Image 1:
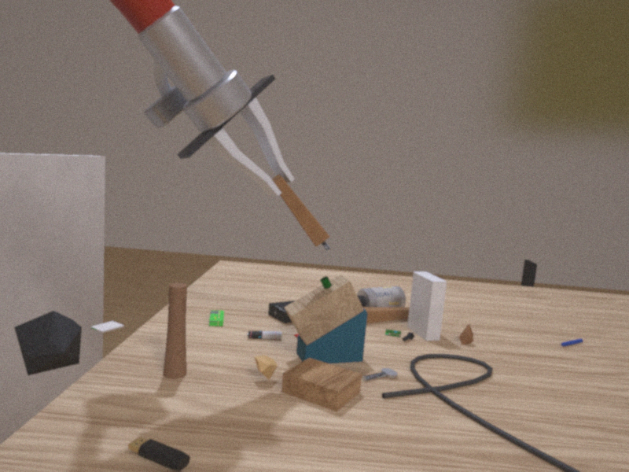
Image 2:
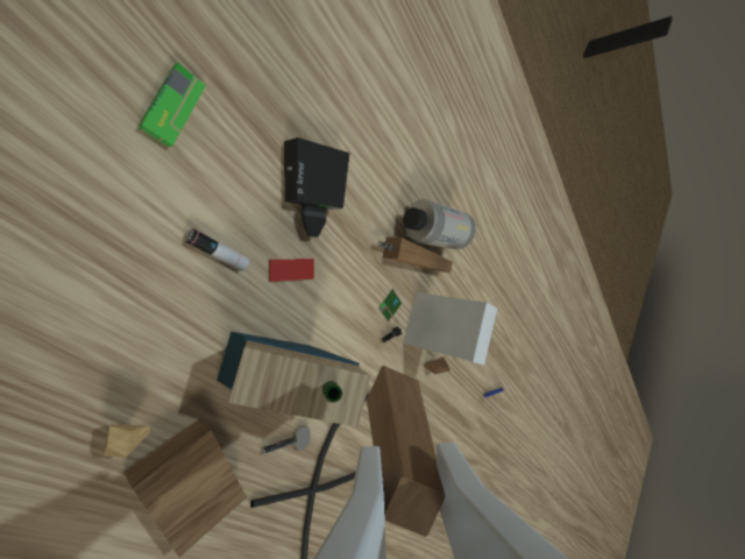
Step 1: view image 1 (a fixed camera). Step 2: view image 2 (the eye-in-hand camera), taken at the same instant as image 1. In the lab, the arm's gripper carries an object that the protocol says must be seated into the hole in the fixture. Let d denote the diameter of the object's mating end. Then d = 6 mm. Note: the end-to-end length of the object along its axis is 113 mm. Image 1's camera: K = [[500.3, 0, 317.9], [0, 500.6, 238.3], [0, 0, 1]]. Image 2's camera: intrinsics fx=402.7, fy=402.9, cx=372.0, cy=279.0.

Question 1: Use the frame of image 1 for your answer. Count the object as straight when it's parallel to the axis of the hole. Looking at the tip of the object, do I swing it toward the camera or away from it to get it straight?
Toward

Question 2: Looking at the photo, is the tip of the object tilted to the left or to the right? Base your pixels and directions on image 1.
To the right.

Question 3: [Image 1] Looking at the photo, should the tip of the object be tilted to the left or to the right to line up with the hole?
To the left.

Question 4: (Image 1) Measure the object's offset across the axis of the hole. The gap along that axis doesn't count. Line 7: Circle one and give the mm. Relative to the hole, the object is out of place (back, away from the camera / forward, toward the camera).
Back, away from the camera, 22.0 mm

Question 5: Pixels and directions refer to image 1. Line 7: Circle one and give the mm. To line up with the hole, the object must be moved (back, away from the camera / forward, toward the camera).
Forward, toward the camera, 22.0 mm
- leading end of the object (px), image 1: [328, 248]
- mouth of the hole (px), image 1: [324, 278]
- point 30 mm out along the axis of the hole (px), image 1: [313, 257]
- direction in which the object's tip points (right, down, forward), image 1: [0.53, 0.70, 0.48]
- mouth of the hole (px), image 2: [333, 393]
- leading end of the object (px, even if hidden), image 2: [390, 380]
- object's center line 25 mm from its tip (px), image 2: [393, 396]
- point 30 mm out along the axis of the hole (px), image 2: [343, 406]
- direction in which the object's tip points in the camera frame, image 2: [-0.01, -0.05, 1.00]
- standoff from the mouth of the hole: 23.9 mm
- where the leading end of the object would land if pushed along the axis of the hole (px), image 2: [378, 373]
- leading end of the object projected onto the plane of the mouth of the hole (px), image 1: [336, 265]
